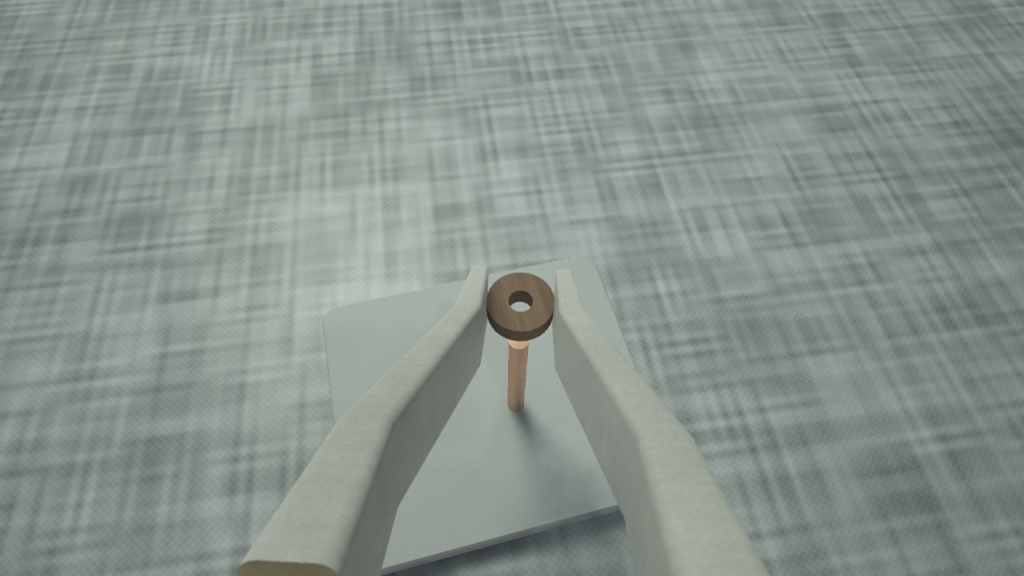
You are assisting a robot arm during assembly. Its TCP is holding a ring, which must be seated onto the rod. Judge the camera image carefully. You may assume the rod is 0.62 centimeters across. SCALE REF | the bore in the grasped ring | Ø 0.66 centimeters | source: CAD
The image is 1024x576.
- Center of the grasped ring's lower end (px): (520, 312)
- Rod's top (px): (518, 340)
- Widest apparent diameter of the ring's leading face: 66 px
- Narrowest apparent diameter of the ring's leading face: 57 px
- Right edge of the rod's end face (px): (529, 340)
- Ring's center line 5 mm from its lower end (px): (520, 303)
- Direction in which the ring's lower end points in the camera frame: [-0.01, 0.53, 0.85]
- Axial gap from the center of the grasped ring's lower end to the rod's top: 17 mm
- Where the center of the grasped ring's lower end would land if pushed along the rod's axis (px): (518, 339)
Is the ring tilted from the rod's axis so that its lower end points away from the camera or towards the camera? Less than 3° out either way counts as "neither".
neither
